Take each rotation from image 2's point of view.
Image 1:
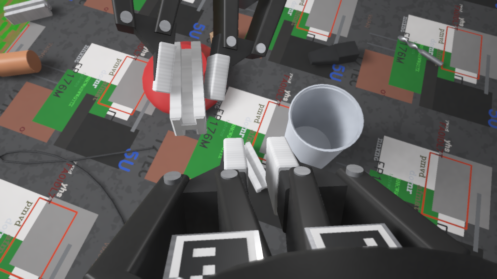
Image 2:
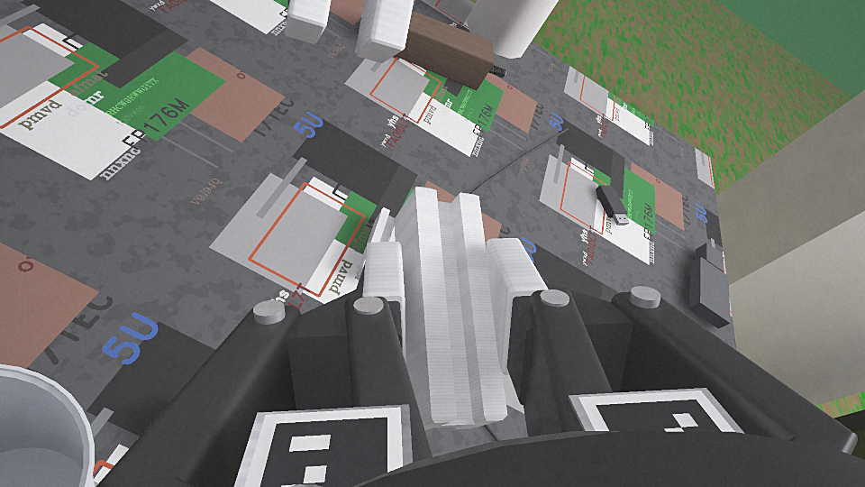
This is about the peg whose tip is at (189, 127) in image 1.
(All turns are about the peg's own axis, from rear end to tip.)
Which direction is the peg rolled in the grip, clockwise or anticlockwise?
clockwise
